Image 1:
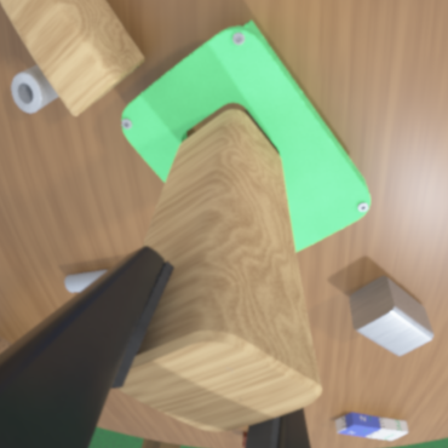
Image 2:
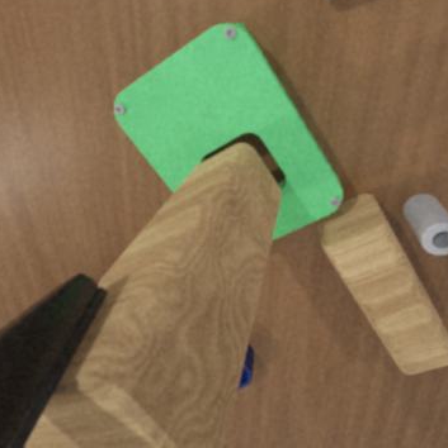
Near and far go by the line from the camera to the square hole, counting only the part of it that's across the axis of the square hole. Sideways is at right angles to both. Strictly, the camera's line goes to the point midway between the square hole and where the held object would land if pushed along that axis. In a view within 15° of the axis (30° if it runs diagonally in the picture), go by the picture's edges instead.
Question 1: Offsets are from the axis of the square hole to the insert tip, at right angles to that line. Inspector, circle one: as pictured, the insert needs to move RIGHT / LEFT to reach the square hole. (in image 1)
Left

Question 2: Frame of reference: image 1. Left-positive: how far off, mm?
-1 mm

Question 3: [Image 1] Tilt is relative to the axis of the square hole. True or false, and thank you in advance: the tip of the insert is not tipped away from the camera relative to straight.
False

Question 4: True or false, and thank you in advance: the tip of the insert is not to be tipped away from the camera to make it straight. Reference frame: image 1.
True

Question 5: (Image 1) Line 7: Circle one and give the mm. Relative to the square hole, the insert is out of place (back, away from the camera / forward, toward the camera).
Forward, toward the camera, 1 mm

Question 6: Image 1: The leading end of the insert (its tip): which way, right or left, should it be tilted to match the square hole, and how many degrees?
Right, 6°

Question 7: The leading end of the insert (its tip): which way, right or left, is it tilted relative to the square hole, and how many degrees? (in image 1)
Left, 6°
